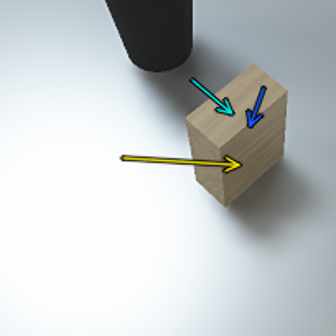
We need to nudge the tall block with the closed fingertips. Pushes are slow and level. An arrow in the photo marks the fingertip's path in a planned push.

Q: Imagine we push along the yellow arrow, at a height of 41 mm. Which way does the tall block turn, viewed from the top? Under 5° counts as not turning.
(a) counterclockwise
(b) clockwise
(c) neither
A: a
